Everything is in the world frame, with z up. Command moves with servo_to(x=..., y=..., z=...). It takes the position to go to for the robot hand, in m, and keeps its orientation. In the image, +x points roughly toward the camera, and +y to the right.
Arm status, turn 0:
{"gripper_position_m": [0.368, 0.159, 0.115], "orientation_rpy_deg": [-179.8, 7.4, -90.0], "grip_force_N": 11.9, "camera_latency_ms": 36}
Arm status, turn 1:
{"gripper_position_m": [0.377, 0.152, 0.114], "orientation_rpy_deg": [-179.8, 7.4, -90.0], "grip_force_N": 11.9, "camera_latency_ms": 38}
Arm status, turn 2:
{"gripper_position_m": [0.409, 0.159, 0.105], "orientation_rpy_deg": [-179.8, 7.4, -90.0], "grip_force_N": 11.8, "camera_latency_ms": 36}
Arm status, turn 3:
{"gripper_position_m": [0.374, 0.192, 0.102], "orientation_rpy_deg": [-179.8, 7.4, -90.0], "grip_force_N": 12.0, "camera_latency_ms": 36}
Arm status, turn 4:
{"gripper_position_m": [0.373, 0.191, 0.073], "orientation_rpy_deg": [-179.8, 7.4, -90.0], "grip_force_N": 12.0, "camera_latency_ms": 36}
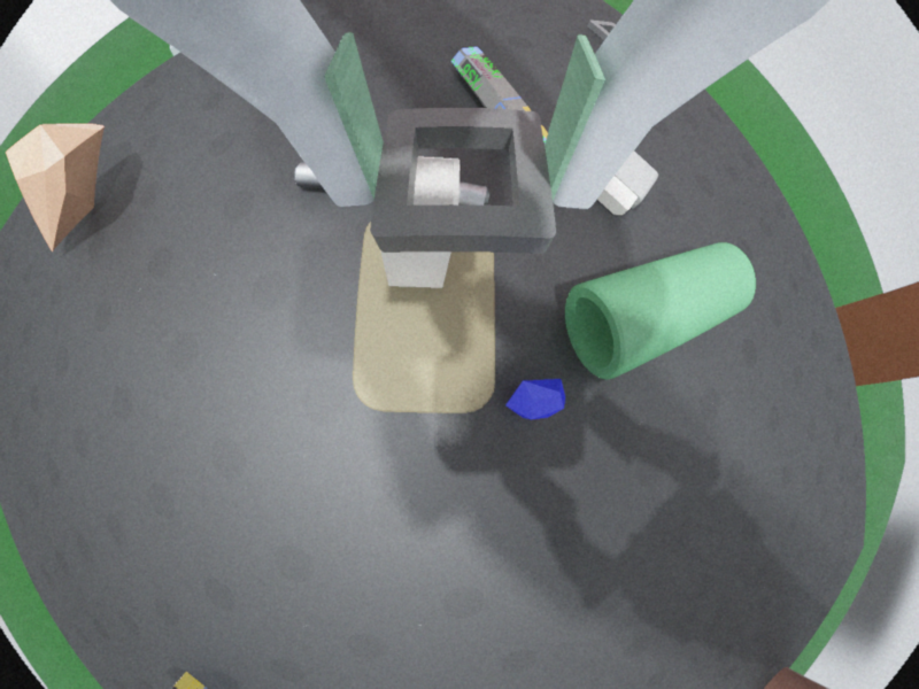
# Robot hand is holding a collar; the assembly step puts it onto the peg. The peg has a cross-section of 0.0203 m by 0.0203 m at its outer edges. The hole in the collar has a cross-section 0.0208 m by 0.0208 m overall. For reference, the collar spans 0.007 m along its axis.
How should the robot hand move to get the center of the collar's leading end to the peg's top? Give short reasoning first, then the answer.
Now at [0.373, 0.191, 0.073]
Move by [-0.006, -0.010, -0.010]
x: 0.373 - 0.006 = 0.367
y: 0.191 - 0.010 = 0.181
z: 0.073 - 0.010 = 0.063
Final answer: servo_to(x=0.367, y=0.181, z=0.063)

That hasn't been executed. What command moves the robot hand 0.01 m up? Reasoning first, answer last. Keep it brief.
Now at [0.373, 0.191, 0.073]
Move by [0.000, 0.000, 0.010]
x: 0.373 + 0.000 = 0.373
y: 0.191 + 0.000 = 0.191
z: 0.073 + 0.010 = 0.083
Final answer: servo_to(x=0.373, y=0.191, z=0.083)

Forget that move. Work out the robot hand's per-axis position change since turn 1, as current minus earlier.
[-0.004, 0.039, -0.041]
